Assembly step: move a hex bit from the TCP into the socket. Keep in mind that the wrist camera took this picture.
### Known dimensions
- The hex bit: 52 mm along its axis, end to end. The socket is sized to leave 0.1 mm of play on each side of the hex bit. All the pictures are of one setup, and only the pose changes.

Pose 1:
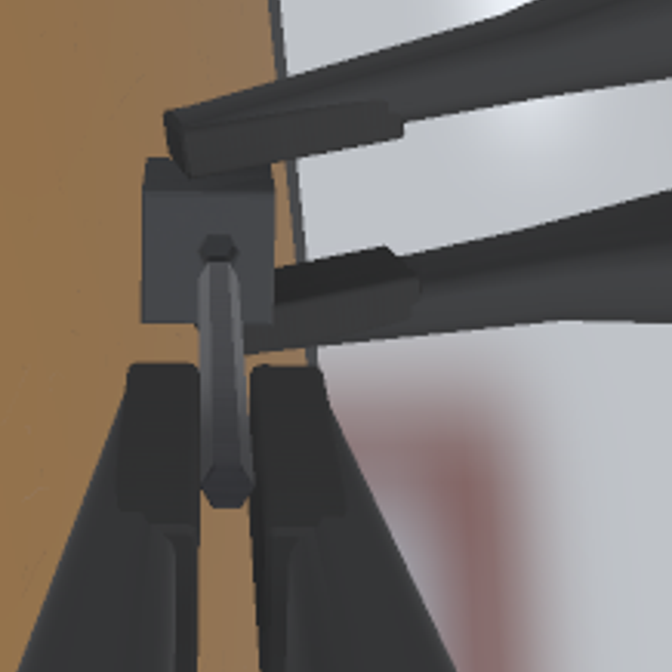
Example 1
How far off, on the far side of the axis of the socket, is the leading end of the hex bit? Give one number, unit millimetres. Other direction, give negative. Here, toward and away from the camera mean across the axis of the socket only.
0.0
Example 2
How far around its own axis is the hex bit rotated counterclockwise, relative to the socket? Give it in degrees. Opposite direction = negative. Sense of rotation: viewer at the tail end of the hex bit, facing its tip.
0
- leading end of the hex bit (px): (218, 276)
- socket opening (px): (217, 253)

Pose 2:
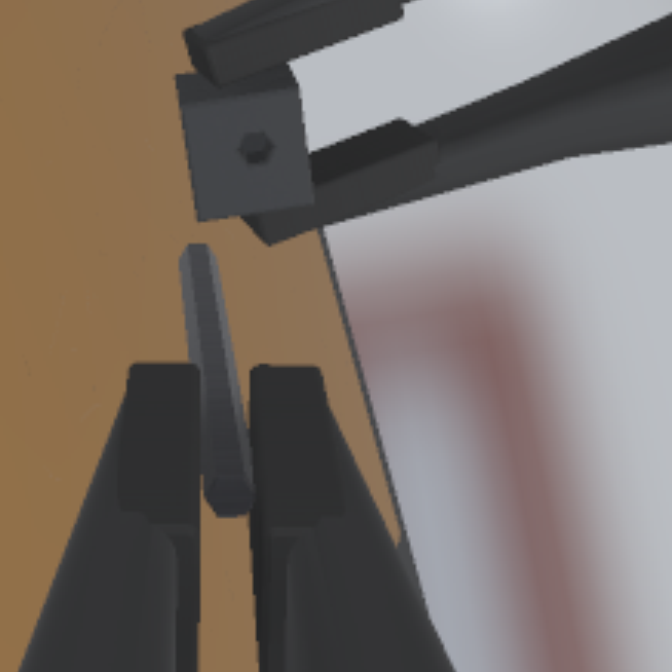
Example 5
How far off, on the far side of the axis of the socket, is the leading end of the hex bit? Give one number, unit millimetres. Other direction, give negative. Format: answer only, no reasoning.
+2.0
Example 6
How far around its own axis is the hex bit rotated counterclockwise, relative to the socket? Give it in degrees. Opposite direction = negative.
-7
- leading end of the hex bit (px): (197, 258)
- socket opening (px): (255, 149)

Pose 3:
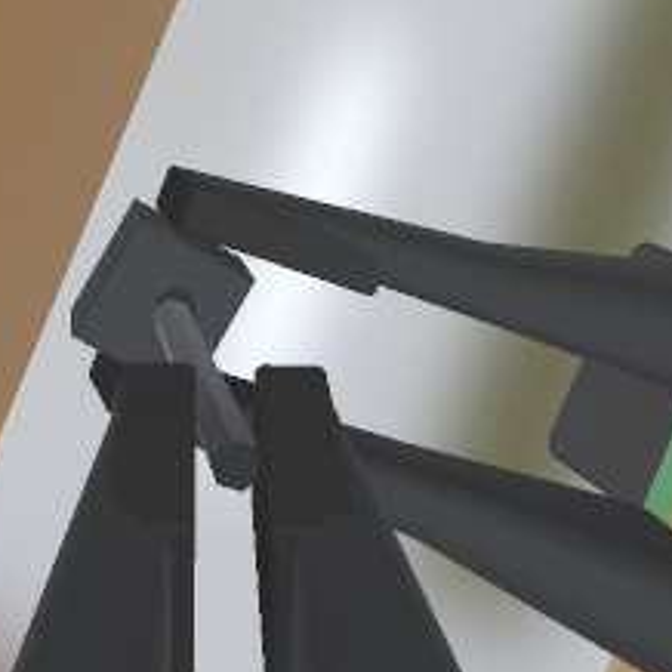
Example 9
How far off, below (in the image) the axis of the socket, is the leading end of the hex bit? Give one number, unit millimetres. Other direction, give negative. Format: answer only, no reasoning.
-0.5
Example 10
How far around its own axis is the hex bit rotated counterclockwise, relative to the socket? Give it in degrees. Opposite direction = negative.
+11
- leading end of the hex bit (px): (171, 316)
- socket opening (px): (175, 307)

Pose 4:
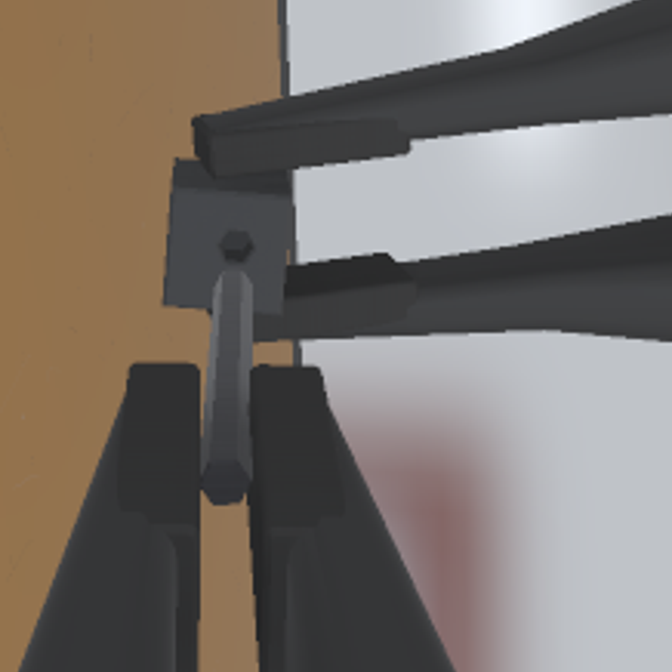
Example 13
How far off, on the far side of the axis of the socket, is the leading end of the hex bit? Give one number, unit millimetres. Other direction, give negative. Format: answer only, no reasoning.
-3.7
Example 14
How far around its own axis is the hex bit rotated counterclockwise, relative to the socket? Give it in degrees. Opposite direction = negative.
+8
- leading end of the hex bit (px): (233, 285)
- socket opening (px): (235, 247)

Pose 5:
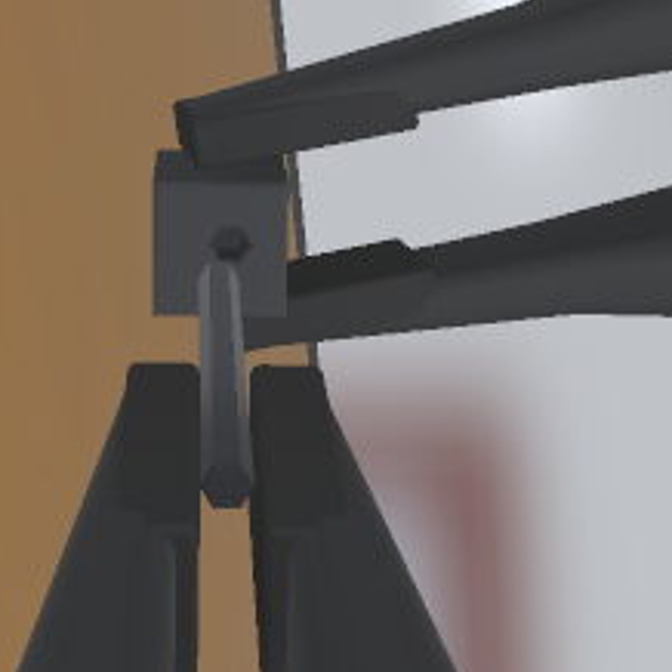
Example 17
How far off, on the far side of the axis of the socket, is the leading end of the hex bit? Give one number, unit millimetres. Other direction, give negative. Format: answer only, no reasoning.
+1.6
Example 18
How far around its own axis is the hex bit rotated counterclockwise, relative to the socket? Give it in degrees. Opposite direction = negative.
0
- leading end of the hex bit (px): (218, 276)
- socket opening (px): (229, 245)

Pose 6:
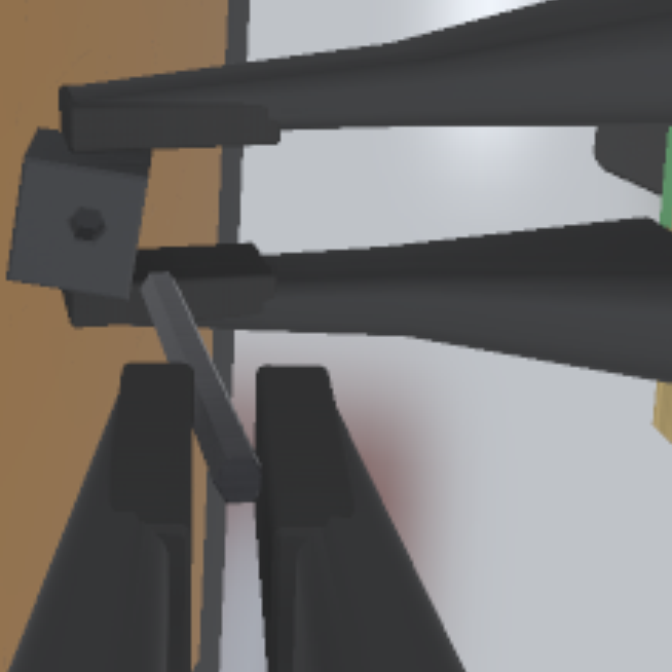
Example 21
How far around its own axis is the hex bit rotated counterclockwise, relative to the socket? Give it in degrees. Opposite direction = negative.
+9
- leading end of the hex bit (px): (159, 287)
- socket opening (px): (86, 225)
